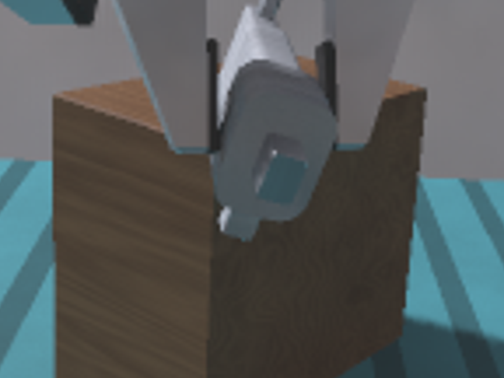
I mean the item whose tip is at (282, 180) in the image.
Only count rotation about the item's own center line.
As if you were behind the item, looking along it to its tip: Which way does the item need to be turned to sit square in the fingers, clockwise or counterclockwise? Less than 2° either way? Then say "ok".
clockwise

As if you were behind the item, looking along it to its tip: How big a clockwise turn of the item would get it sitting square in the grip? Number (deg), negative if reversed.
16.6
